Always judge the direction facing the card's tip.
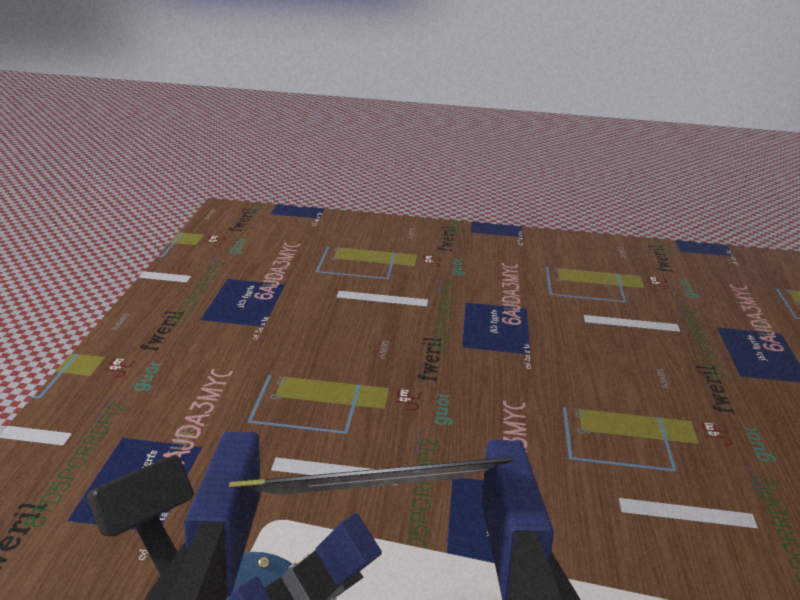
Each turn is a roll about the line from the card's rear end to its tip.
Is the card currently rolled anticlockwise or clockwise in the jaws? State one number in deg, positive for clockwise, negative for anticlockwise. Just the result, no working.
7
